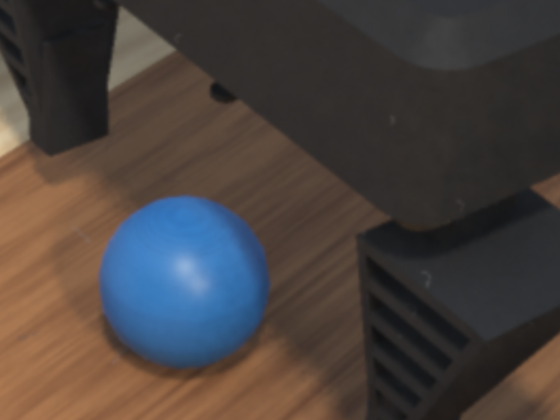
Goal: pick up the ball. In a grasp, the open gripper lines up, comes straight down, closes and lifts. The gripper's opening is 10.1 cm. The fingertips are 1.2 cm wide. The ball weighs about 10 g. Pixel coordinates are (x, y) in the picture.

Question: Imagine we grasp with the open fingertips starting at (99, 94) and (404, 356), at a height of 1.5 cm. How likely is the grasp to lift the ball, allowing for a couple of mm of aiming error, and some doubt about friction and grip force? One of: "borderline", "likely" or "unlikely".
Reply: unlikely
